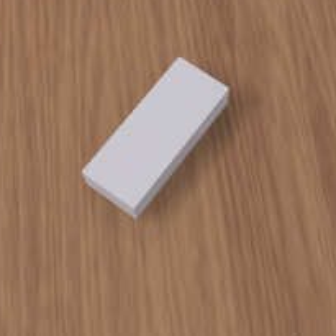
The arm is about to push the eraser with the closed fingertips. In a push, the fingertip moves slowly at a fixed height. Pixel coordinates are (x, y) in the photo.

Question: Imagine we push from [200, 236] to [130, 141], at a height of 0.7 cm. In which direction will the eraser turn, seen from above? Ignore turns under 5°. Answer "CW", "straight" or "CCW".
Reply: CW
